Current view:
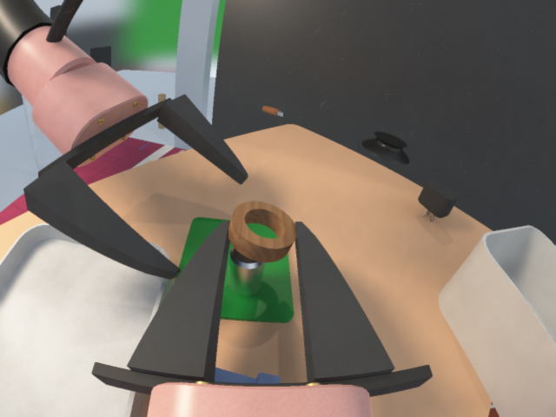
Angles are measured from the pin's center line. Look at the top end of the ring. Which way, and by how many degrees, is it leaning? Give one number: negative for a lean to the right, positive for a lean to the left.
-10°

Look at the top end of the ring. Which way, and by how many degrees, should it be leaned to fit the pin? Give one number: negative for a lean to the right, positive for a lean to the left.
+10°

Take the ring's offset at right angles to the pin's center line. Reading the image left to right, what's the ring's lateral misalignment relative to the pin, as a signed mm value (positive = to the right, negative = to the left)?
+4.9 mm

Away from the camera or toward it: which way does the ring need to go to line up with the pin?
toward
